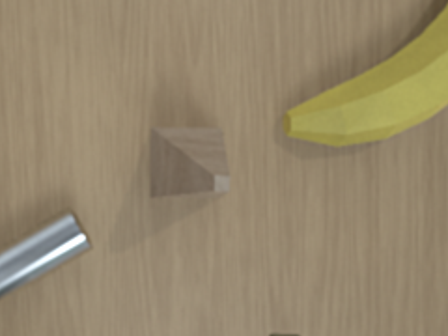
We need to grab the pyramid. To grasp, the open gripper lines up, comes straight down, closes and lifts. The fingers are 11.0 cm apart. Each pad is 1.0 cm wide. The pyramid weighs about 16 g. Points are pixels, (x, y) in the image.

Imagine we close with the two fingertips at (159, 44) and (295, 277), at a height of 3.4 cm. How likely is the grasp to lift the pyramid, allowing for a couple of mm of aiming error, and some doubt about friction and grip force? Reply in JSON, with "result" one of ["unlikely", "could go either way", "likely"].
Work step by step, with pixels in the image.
Way in: clear.
The fingers overlap it by 2.1 cm from their tips.
They meet a corner or a slope.
That's too steep for friction to hold.
Answer: {"result": "unlikely"}
